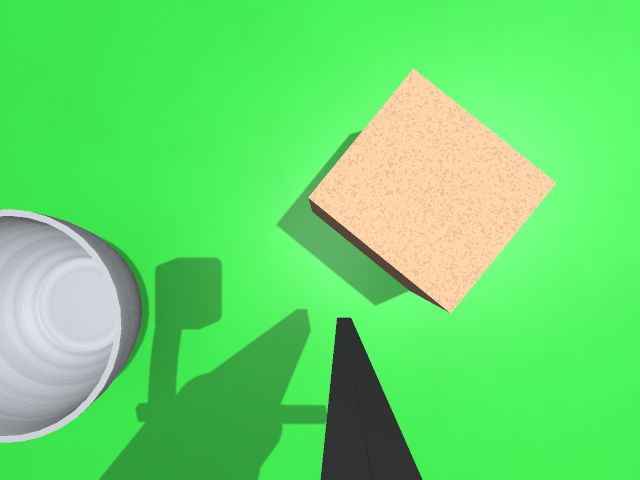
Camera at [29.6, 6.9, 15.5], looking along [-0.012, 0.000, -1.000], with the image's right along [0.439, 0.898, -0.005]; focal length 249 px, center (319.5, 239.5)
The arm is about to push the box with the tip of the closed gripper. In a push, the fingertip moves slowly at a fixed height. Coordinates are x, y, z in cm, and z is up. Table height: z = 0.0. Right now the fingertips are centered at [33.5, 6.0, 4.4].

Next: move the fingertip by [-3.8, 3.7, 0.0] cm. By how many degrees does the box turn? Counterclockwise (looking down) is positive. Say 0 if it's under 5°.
-14

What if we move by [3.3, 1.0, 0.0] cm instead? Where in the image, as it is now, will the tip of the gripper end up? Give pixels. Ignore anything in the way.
[396, 386]

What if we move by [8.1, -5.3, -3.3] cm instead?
[316, 476]

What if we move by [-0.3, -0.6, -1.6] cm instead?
[327, 317]
